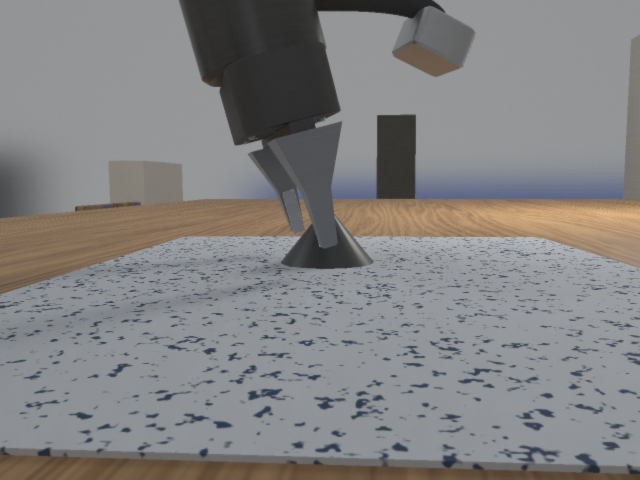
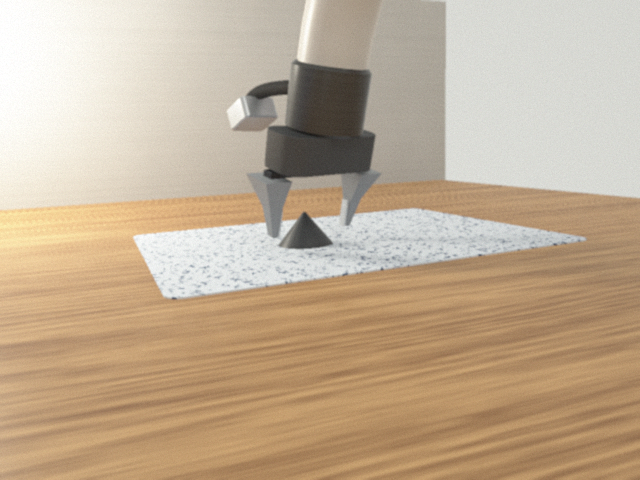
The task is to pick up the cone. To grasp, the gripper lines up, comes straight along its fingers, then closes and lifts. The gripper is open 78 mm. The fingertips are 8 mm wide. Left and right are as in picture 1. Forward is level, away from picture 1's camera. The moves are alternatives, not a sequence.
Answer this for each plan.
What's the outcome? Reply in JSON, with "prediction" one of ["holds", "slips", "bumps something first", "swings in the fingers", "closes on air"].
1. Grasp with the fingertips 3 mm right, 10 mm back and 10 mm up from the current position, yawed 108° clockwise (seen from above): {"prediction": "closes on air"}
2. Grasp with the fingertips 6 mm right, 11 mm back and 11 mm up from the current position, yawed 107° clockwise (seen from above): {"prediction": "closes on air"}
